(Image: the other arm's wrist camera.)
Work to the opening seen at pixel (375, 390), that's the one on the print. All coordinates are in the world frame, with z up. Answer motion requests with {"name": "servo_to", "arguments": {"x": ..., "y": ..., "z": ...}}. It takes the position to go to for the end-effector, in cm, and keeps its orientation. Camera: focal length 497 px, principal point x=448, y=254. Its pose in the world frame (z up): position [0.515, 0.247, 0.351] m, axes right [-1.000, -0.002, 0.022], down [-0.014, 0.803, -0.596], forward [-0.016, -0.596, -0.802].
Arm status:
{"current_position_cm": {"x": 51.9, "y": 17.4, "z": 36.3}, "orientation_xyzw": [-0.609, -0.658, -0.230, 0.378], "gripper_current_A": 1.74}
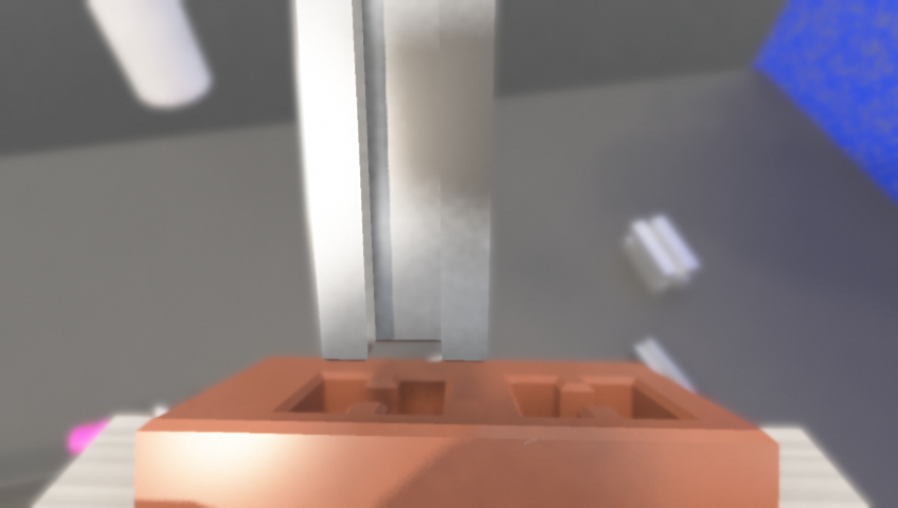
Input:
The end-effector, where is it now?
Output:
{"x": 51.9, "y": 17.4, "z": 36.3}
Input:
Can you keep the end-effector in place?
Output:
{"name": "servo_to", "arguments": {"x": 51.9, "y": 17.4, "z": 36.3}}
